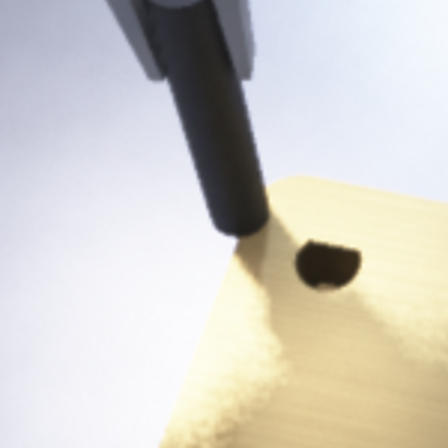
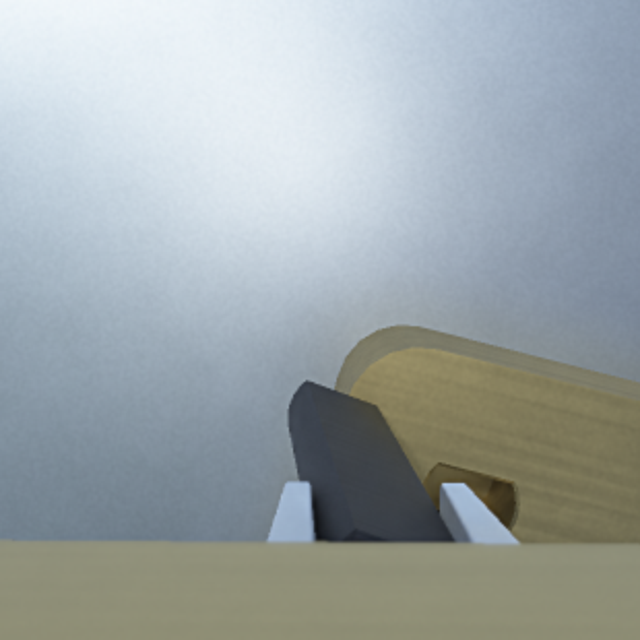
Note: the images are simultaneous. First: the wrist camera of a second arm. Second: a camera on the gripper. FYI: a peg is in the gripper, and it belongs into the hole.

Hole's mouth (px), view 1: [328, 261]
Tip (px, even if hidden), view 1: [240, 213]
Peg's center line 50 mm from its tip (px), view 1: [202, 72]
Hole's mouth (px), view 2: [469, 502]
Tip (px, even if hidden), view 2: [332, 417]
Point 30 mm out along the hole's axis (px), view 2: [505, 569]
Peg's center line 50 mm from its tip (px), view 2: [369, 512]
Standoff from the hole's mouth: 0.4 mm
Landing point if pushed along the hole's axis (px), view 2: [332, 416]
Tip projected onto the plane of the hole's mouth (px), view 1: [240, 214]
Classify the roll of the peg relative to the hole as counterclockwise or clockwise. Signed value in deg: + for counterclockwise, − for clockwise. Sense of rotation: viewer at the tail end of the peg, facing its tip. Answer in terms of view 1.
-6
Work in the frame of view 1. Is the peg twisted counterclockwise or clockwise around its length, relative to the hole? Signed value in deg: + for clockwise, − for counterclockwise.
6
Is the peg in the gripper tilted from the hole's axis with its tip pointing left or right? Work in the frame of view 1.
Left
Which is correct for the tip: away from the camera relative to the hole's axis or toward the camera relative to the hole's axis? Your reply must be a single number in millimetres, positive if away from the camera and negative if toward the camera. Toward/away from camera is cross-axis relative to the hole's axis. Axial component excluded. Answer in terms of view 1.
17.0
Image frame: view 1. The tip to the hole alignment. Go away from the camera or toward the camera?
Toward
